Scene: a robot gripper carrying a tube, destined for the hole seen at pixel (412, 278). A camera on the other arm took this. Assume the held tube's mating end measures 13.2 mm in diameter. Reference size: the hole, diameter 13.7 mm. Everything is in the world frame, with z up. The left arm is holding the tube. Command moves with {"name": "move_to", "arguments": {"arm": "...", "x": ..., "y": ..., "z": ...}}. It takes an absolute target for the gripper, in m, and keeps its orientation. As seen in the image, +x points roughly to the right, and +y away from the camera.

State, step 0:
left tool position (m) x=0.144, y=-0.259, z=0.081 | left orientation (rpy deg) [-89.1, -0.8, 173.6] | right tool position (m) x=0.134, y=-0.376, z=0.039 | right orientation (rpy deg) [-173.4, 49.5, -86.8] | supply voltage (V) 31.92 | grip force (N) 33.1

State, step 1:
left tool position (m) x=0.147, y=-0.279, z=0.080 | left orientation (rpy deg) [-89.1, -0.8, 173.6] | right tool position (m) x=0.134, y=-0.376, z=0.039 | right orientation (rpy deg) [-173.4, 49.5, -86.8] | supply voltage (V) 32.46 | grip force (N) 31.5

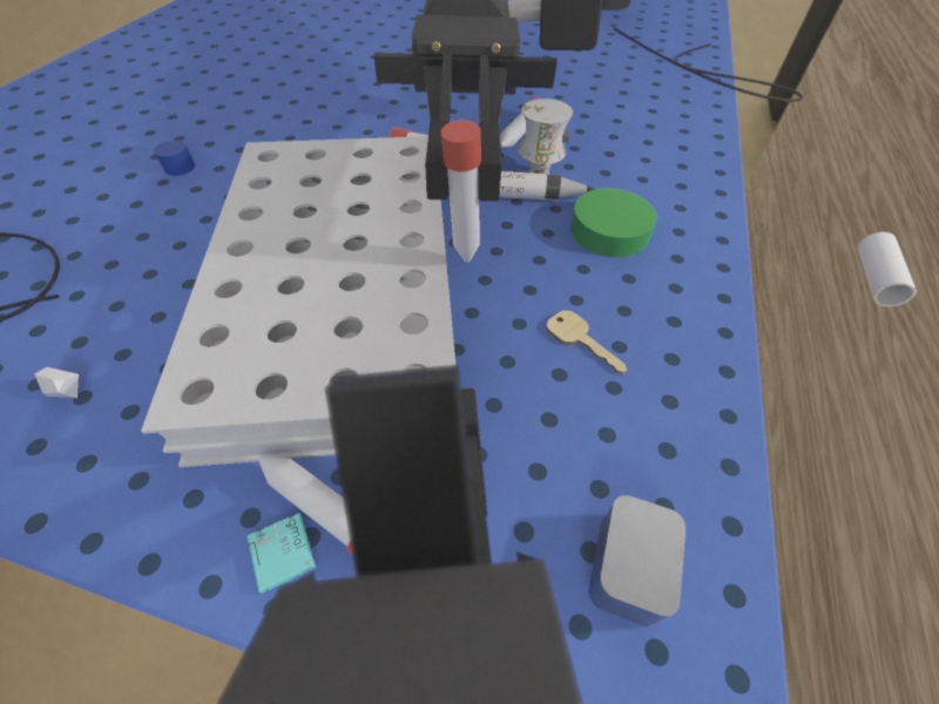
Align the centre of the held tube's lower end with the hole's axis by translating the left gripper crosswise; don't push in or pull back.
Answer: {"name": "move_to", "arguments": {"arm": "left", "x": 0.118, "y": -0.289, "z": 0.080}}
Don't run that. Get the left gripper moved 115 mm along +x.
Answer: {"name": "move_to", "arguments": {"arm": "left", "x": 0.262, "y": -0.279, "z": 0.080}}
